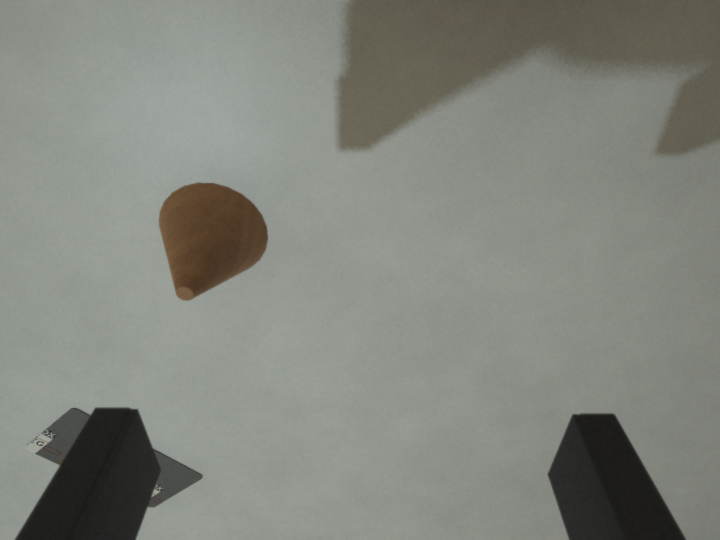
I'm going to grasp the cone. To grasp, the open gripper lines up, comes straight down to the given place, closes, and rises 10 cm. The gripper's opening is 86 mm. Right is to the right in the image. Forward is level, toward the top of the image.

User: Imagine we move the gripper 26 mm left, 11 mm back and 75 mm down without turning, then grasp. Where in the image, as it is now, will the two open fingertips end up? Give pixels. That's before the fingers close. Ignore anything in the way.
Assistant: (160, 271) and (407, 275)

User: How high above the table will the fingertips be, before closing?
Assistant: 30 mm

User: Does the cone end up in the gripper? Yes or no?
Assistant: Yes

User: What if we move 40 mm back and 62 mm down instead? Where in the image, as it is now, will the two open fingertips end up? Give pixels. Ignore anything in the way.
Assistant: (238, 359) and (477, 362)

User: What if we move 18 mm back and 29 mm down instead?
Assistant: (203, 388) and (509, 392)

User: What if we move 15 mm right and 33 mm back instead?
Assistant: (243, 520) and (588, 524)

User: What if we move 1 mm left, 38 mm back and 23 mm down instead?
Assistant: (206, 451) and (500, 455)

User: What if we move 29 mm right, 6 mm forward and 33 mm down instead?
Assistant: (300, 316) and (633, 320)
